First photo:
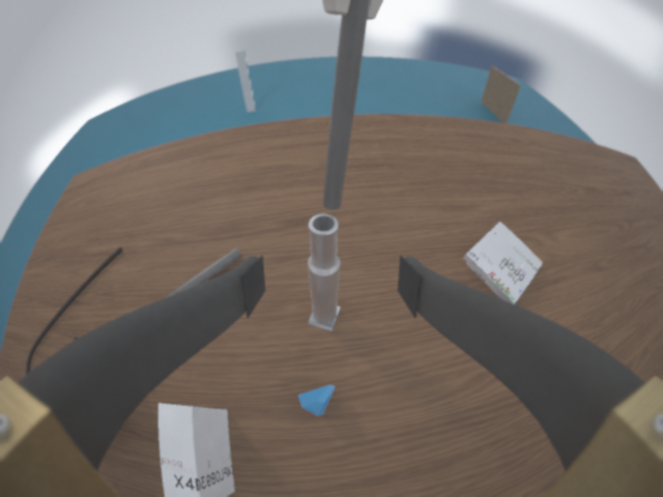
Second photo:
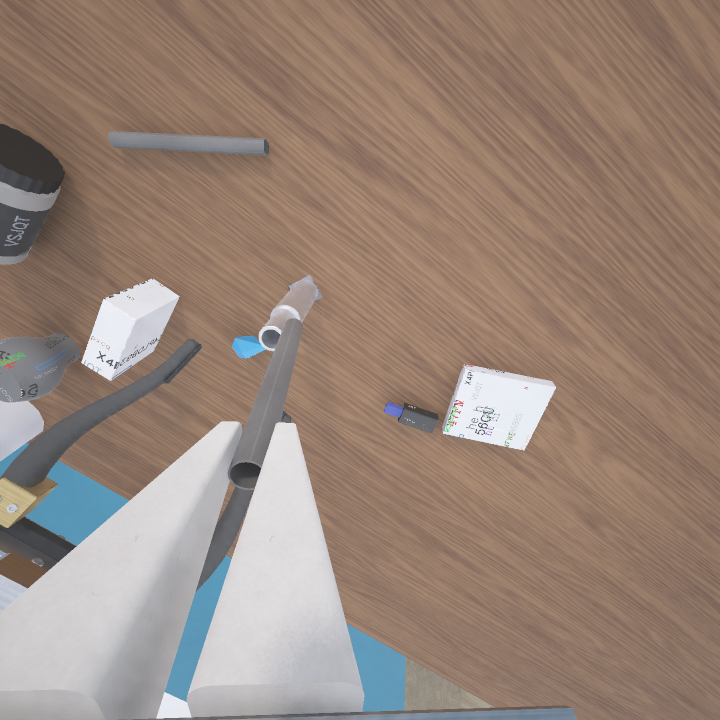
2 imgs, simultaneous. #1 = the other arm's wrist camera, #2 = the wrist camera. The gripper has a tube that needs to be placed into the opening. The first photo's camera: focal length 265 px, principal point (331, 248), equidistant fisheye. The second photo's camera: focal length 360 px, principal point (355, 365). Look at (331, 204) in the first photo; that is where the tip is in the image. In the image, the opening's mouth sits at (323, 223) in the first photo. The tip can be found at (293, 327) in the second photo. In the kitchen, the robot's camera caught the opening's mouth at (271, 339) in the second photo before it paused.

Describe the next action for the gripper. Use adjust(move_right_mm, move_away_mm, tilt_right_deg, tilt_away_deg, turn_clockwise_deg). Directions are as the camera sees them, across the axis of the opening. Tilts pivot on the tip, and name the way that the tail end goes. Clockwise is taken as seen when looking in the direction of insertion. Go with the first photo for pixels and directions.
adjust(-4.6, -15.1, -4, -4, 0)
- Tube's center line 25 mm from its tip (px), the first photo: (336, 166)
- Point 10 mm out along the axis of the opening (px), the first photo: (323, 209)
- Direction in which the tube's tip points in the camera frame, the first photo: [-0.09, 0.69, 0.72]
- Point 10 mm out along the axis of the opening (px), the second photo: (266, 345)
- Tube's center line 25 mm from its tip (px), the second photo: (288, 344)
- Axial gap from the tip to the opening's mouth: 0.7 mm
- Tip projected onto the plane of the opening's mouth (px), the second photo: (293, 326)
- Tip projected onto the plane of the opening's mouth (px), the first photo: (331, 205)
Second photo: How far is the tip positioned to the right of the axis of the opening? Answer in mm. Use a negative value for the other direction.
13.7
